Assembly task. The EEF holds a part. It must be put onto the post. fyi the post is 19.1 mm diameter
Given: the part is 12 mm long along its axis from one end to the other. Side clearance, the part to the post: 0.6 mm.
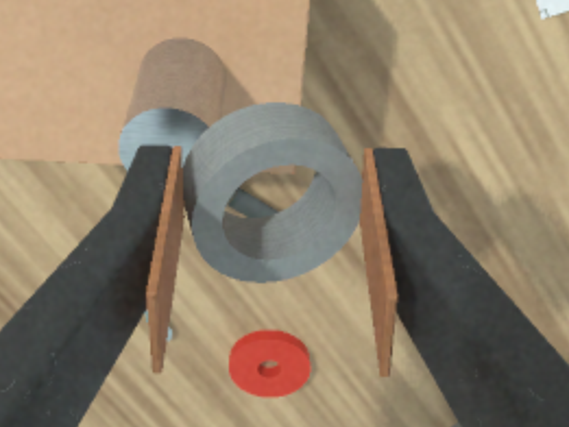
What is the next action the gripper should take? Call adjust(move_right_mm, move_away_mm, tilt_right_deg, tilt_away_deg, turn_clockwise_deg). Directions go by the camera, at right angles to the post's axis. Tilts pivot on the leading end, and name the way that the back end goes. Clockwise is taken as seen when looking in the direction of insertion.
adjust(-18.0, 2.0, -15, 1, 0)
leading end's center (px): [263, 173]
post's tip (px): [168, 150]
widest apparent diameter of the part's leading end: 168 px
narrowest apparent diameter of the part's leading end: 131 px
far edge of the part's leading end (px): [254, 239]
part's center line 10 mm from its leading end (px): [277, 207]
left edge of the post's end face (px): [118, 145]
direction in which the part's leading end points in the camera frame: [-0.24, -0.46, 0.85]
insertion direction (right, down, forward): [0.02, -0.46, 0.89]
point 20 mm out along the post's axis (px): [155, 217]
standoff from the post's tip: 7 mm
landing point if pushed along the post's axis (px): [263, 151]
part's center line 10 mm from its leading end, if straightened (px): [262, 207]
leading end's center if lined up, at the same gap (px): [164, 172]
